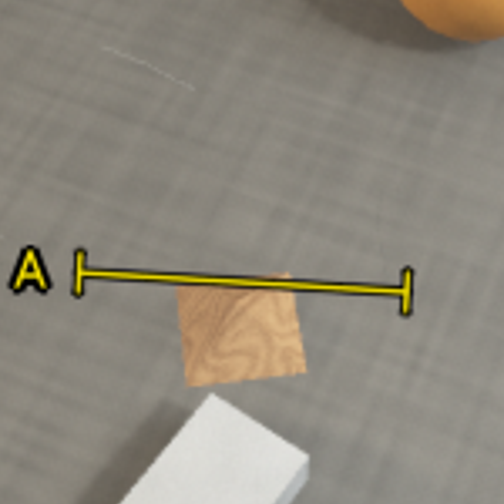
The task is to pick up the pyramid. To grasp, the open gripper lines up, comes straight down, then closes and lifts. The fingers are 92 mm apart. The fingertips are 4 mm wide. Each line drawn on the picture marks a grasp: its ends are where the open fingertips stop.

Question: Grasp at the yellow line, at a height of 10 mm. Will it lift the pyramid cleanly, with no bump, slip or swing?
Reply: No
